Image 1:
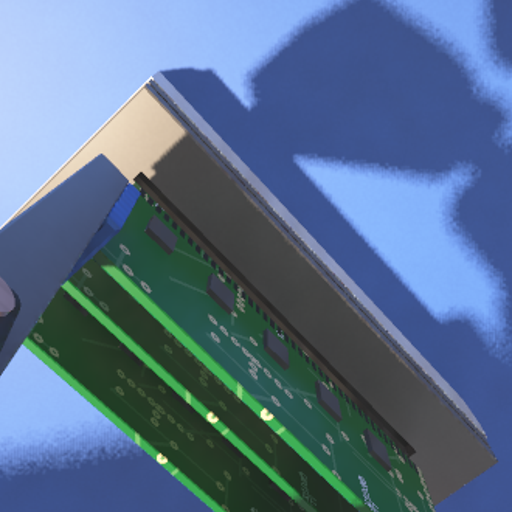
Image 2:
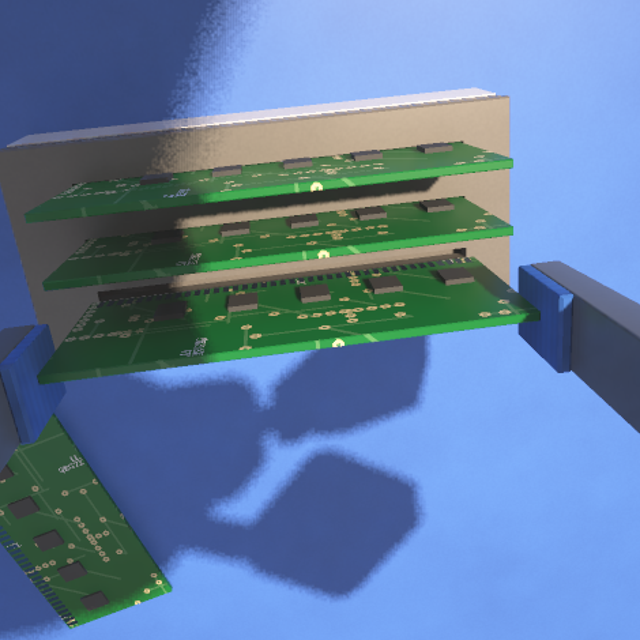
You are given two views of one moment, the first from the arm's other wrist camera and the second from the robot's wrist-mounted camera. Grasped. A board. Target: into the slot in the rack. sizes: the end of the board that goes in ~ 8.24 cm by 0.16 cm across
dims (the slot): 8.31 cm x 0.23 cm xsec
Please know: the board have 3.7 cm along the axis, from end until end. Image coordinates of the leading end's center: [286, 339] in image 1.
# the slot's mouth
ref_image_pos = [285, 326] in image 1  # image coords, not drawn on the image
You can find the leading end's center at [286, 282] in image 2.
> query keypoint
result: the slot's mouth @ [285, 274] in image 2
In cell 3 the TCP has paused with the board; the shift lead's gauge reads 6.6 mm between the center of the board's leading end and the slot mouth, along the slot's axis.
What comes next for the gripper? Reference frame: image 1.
It's lined up and straight, so slide it straight in.
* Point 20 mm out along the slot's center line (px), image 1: [290, 372]
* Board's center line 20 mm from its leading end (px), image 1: [291, 390]
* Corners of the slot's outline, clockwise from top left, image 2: [102, 291], [460, 248], [460, 257], [105, 301]
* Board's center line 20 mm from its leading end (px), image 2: [290, 313]
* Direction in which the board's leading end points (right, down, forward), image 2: [-0.10, -0.35, 0.93]
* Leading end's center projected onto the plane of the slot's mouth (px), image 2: [285, 274]
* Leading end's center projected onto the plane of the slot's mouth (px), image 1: [285, 325]
